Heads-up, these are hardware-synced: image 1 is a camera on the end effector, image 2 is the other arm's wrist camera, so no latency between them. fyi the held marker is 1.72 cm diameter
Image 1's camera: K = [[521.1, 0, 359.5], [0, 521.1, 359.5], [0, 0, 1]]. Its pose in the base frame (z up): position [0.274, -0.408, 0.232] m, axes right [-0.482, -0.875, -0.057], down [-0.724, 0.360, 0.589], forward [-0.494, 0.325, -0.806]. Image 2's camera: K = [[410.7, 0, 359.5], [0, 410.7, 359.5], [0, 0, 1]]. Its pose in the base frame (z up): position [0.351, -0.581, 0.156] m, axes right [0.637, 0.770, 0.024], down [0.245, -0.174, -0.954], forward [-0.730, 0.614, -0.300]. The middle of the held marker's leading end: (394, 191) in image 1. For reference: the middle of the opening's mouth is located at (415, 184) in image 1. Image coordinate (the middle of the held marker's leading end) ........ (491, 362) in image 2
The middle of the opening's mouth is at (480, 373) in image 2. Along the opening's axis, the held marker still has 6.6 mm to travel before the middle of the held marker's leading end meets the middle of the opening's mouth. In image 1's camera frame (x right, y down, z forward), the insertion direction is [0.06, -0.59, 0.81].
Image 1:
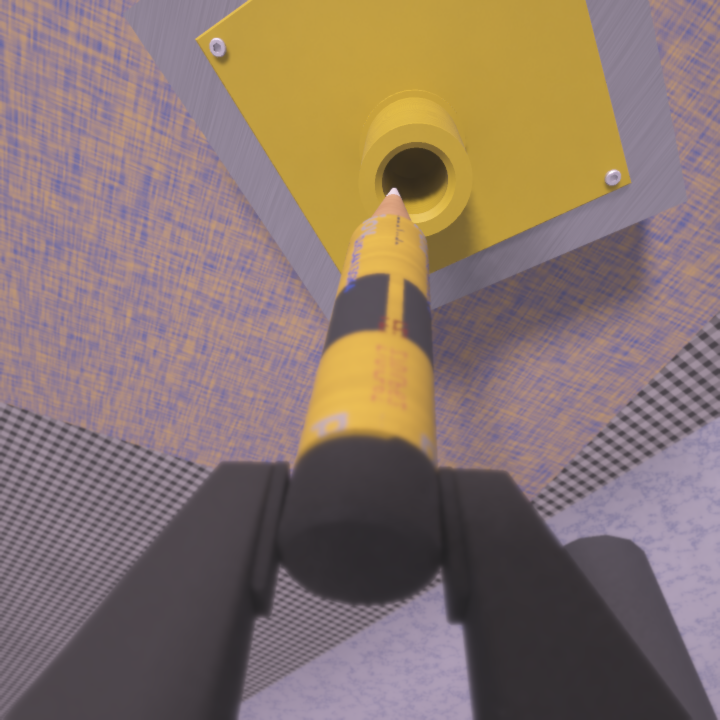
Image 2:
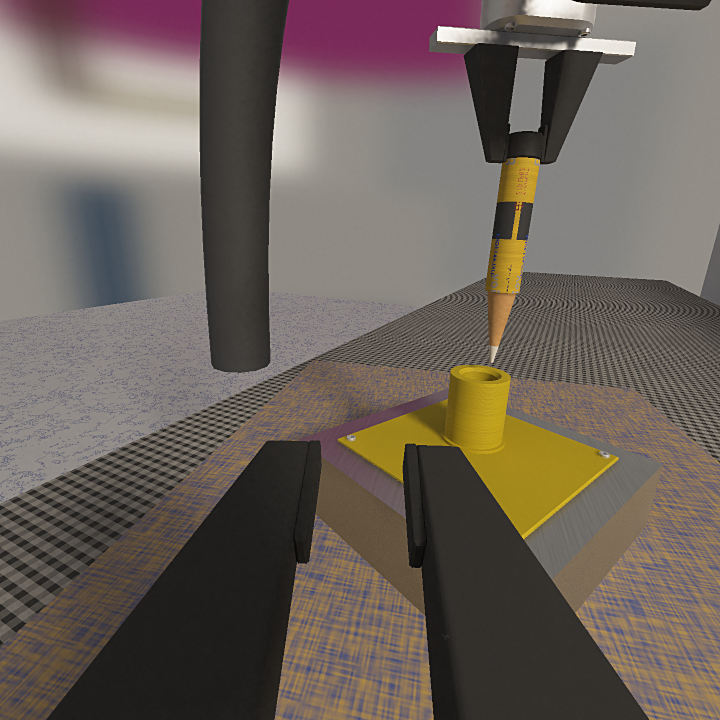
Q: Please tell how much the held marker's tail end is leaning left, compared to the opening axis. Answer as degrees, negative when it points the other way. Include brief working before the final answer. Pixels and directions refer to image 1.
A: Leading end at (394, 191)
50 mm back along its center line: (385, 276)
If it were straight, that would be at (393, 274)
The difference has a component of 7.9 px left
At about 5.08 px/mm, that's 7.9 / 5.08 = 1.6 mm
Its tail end leans asin(1.6 / 50) = 2° that way, so its leading end points right
=> 2

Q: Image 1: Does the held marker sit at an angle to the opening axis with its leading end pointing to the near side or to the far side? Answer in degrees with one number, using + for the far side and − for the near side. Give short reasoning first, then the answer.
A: Leading end at (394, 191)
50 mm back along its center line: (385, 276)
If it were straight, that would be at (393, 274)
The difference has a component of 2.4 px to the far side
At about 4.58 px/mm, that's 2.4 / 4.58 = 0.5 mm
Its tail end leans asin(0.5 / 50) = 1° that way, so its leading end points to the near side
=> -1
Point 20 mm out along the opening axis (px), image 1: (417, 209)
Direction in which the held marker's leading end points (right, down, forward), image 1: [0.09, -0.60, 0.80]
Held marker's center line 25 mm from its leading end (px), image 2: (497, 317)
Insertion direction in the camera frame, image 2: [-0.02, 0.95, 0.30]
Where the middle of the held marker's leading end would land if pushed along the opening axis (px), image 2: (489, 373)
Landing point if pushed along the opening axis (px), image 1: (394, 183)

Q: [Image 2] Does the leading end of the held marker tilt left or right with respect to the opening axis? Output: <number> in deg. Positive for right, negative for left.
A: -1

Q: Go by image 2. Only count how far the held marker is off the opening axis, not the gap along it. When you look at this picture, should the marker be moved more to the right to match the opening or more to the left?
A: left

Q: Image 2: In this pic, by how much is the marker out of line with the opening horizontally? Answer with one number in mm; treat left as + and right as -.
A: -5.2 mm
